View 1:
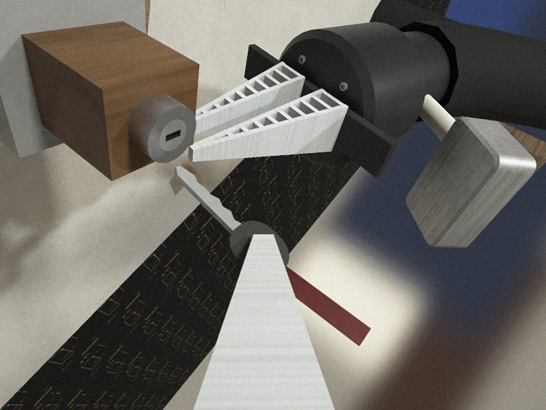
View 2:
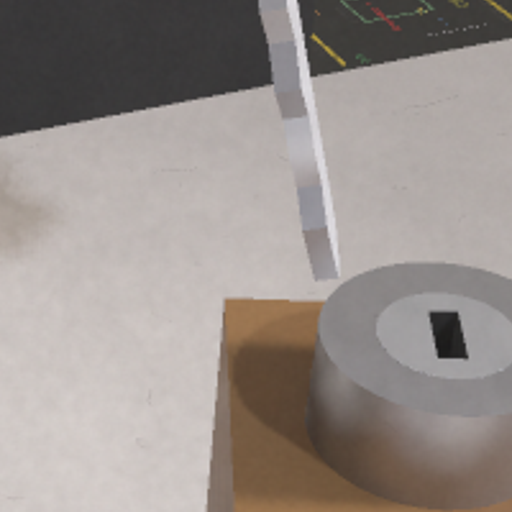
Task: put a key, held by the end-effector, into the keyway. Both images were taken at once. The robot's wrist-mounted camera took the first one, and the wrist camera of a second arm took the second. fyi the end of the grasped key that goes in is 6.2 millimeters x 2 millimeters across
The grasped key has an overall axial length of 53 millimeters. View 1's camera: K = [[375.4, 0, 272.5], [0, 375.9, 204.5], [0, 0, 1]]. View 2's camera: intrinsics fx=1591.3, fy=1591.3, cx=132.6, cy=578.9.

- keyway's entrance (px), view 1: (173, 135)
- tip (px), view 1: (177, 167)
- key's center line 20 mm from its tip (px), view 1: (215, 206)
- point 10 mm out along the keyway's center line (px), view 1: (193, 149)
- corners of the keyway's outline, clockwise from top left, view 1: (165, 135), (180, 129), (180, 135), (165, 141)
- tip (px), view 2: (327, 273)
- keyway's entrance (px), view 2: (448, 334)
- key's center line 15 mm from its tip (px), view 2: (298, 114)
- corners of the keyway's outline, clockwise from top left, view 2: (428, 311), (458, 312), (468, 359), (437, 358)
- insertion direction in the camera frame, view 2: [-0.03, 0.71, 0.70]
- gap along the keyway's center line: 4.6 mm
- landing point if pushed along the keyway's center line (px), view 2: (320, 318)
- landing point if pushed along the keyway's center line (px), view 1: (168, 161)

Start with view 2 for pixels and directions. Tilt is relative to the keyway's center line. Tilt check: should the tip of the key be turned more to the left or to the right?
left

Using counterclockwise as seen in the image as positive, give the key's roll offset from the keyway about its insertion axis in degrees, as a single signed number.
-6.0

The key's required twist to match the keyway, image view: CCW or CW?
CCW

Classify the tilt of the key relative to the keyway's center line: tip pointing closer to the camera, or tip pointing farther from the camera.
farther

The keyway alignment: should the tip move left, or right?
right

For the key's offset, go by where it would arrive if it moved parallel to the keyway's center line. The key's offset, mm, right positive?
-10.8 mm
